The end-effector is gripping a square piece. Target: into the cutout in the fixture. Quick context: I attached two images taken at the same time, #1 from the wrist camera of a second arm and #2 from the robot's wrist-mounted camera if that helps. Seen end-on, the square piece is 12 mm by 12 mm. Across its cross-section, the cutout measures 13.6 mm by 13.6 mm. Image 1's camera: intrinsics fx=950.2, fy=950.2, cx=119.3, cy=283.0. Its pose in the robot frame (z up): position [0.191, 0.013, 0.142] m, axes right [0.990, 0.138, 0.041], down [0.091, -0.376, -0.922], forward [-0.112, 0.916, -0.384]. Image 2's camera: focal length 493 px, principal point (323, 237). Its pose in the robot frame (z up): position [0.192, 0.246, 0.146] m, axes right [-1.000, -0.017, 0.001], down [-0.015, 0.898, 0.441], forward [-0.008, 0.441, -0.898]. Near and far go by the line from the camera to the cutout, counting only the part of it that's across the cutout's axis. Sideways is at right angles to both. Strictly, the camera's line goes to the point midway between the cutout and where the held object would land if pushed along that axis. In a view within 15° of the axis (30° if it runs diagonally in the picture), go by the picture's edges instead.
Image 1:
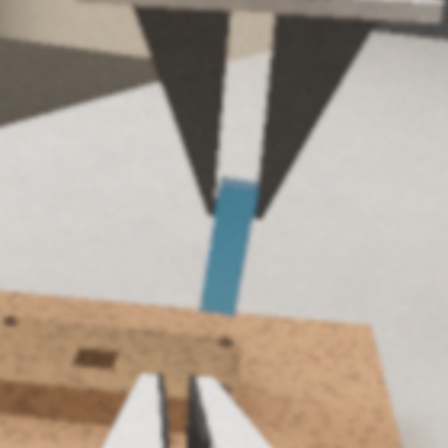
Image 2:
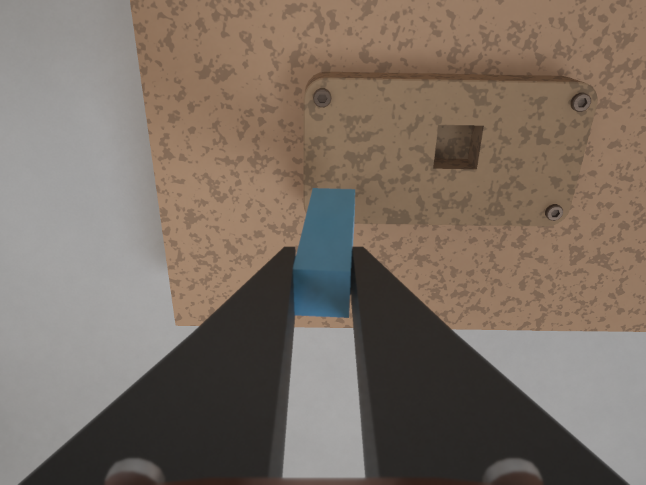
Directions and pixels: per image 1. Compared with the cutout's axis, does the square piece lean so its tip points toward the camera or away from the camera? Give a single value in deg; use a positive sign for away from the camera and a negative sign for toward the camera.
-3

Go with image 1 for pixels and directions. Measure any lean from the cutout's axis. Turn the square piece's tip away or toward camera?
away

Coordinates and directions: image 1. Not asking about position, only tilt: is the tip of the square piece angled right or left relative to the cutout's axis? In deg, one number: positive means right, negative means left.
-5

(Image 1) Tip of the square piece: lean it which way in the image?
Right

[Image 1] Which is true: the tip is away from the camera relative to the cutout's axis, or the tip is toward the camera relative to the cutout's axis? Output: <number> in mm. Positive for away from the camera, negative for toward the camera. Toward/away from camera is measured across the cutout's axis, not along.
10.7

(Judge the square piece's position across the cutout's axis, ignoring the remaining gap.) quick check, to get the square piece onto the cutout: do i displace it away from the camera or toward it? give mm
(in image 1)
toward the camera, 10.7 mm

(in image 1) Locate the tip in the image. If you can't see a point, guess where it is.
(217, 307)

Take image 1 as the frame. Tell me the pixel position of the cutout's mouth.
(95, 358)

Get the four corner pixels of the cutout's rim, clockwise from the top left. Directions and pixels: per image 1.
(78, 347), (119, 351), (113, 370), (71, 366)

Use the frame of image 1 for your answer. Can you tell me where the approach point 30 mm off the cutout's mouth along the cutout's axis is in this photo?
(98, 273)

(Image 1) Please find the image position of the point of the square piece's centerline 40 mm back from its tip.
(237, 190)

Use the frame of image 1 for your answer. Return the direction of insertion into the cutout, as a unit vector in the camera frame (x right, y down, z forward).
[-0.04, 0.92, 0.38]

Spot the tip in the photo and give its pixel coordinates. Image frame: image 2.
(333, 207)

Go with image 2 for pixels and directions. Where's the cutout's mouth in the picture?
(457, 147)

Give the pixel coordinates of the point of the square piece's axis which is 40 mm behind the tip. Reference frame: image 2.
(322, 287)

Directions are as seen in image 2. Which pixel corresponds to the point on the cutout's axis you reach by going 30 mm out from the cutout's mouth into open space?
(487, 180)

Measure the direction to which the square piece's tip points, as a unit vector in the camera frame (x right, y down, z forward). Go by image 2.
[0.08, -0.48, 0.87]

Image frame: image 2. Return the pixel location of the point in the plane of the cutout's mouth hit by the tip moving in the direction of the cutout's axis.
(332, 188)

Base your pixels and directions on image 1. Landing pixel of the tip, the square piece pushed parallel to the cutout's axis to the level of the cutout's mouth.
(213, 351)

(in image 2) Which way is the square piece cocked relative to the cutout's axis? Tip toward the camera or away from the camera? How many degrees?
Toward, 1°

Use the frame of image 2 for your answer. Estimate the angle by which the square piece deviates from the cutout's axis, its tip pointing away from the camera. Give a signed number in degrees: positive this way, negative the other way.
-1
